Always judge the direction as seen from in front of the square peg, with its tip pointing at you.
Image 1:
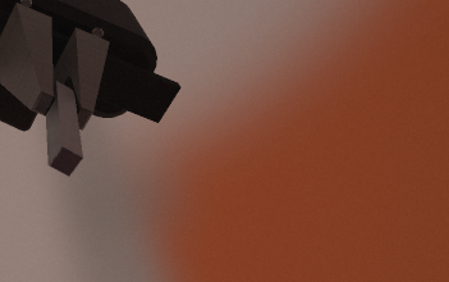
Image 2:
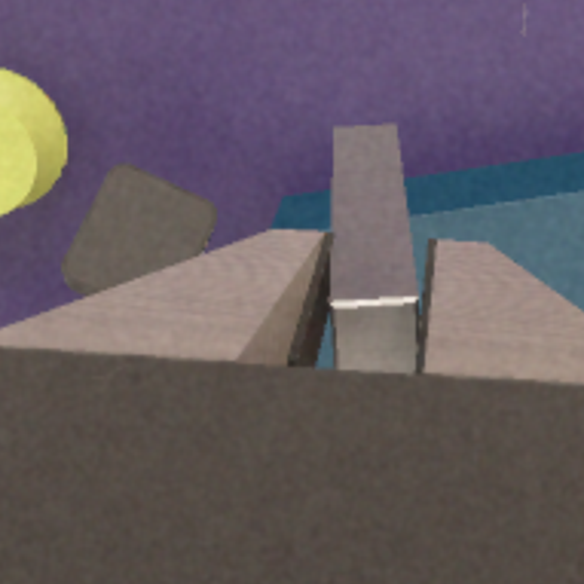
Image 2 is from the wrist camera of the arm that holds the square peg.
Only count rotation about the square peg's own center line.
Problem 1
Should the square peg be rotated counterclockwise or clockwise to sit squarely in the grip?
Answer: Counterclockwise
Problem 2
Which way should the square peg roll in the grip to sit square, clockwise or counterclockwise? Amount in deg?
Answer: Counterclockwise, 6°
